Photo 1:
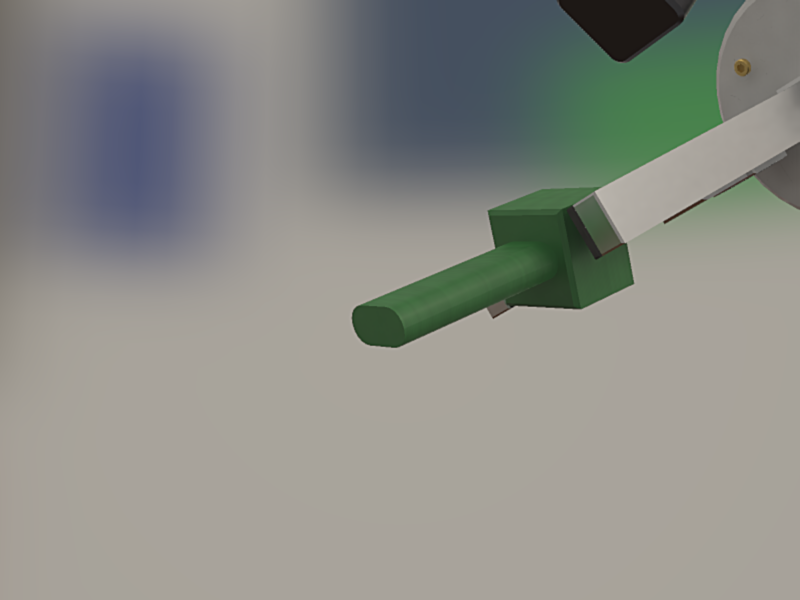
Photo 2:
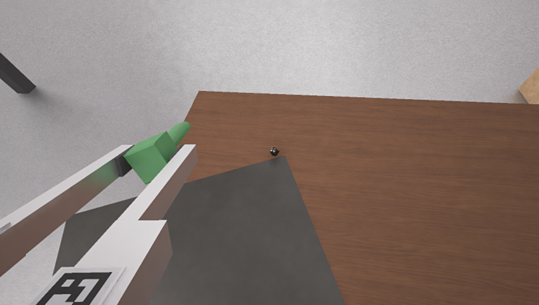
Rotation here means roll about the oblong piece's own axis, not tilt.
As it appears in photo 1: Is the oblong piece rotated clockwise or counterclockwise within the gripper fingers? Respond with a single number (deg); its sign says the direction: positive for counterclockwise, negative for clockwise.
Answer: -23.0

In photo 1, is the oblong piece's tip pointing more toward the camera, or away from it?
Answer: Toward
